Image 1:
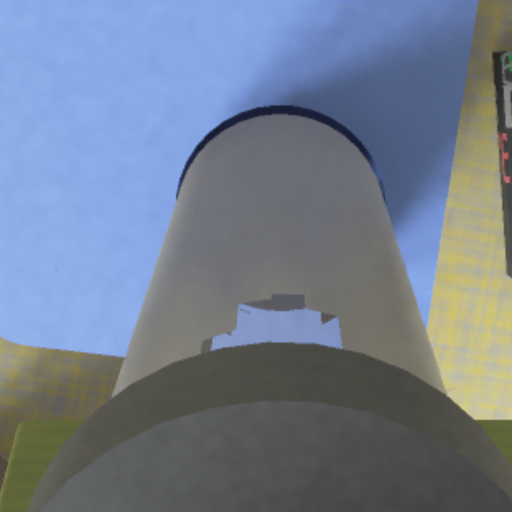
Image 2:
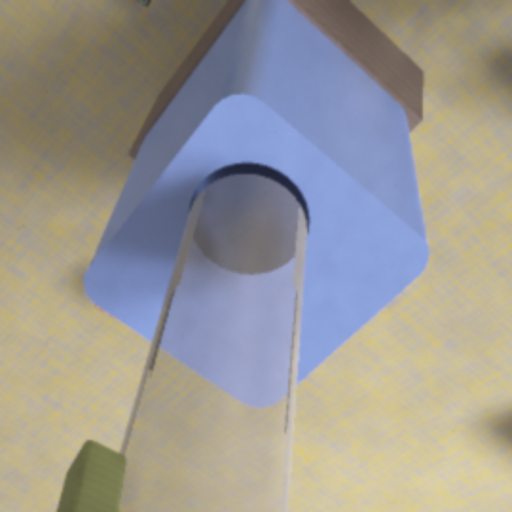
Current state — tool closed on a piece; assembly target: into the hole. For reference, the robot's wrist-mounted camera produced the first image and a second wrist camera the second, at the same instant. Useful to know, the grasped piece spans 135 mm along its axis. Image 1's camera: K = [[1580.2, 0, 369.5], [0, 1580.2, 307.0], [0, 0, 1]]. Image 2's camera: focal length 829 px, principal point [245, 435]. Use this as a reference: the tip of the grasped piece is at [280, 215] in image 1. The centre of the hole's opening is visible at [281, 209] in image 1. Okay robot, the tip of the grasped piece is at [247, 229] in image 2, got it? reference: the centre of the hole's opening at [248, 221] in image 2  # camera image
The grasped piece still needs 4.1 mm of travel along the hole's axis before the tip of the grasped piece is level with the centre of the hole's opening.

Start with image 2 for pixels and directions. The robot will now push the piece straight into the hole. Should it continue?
Yes. It's lined up and straight, so slide it straight in.
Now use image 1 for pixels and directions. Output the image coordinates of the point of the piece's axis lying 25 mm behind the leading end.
[280, 256]
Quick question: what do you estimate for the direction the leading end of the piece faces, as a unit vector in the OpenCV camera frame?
[-0.05, -0.26, 0.96]
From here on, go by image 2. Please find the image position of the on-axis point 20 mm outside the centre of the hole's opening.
[241, 262]
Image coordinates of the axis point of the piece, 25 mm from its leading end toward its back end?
[237, 283]
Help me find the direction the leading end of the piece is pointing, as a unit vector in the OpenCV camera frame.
[0.09, -0.67, 0.74]
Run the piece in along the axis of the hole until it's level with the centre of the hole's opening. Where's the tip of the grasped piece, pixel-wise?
[248, 221]
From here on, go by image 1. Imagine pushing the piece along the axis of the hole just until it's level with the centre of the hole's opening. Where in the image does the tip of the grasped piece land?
[280, 209]
